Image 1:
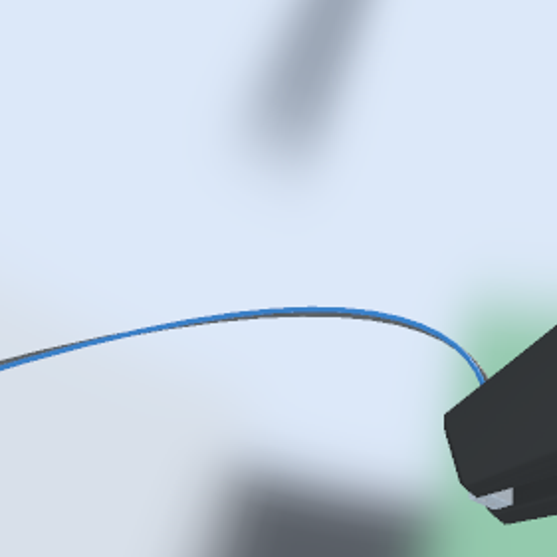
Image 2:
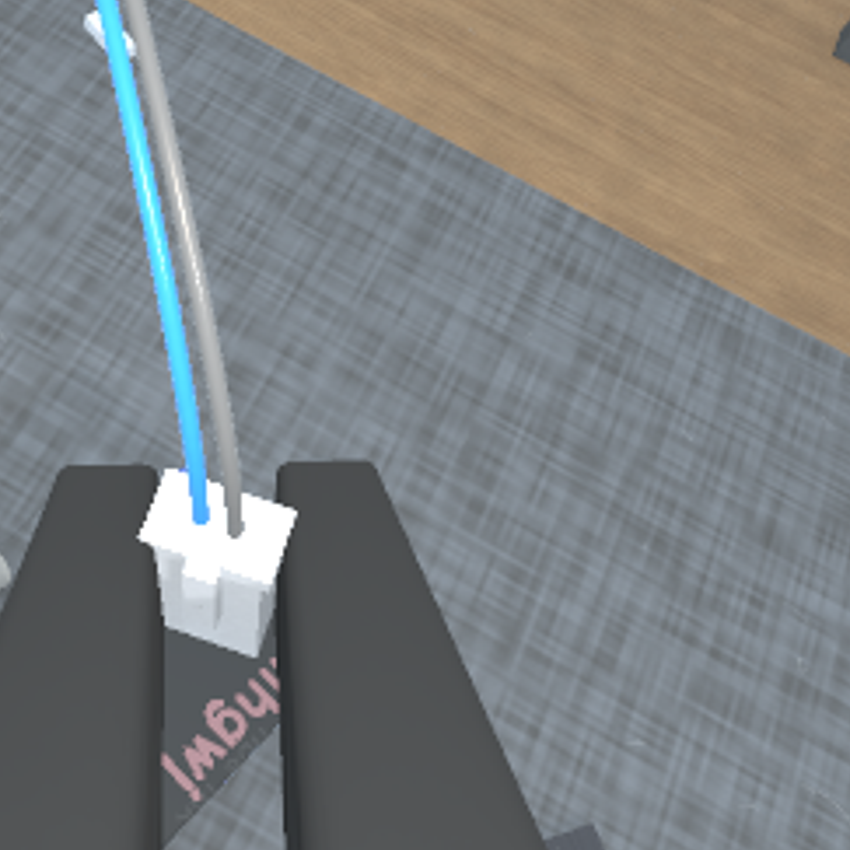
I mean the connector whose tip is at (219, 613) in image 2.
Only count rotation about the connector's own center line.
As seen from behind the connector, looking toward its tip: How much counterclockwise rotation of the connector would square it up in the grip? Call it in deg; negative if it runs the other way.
21

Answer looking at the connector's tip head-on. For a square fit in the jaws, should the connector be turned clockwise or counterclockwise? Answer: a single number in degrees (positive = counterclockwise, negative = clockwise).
-21
